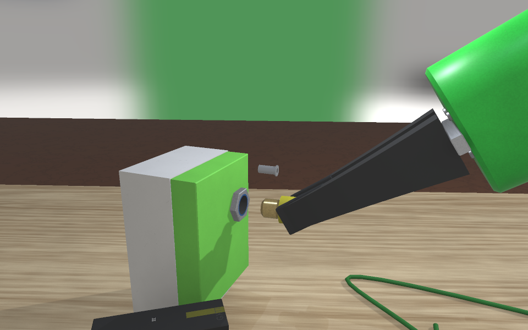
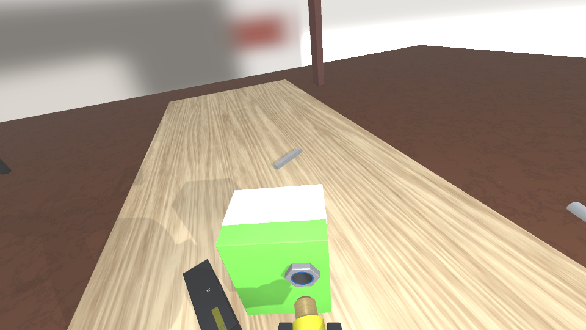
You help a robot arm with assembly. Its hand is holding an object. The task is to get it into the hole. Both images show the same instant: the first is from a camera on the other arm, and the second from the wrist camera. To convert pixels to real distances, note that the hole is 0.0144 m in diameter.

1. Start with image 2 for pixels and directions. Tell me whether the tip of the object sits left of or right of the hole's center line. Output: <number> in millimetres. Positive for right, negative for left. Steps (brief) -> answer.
Tip at [304, 300], hole at [302, 278]
Gap along the axis ≈ 14.8 mm
Pushed straight in, it lands at [304, 278]
Its miss has a component of 1.9 px right
Scale that way ≈ 1.4 px/mm
Offset = 1.9 / 1.4 = 1.4 mm
So: 1.4
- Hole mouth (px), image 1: [243, 204]
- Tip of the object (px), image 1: [262, 207]
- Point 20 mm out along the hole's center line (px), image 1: [268, 209]
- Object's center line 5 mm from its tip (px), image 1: [268, 208]
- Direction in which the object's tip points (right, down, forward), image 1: [-0.97, -0.07, 0.24]
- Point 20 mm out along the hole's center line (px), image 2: [302, 308]
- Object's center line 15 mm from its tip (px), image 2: [308, 325]
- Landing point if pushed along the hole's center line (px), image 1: [244, 204]
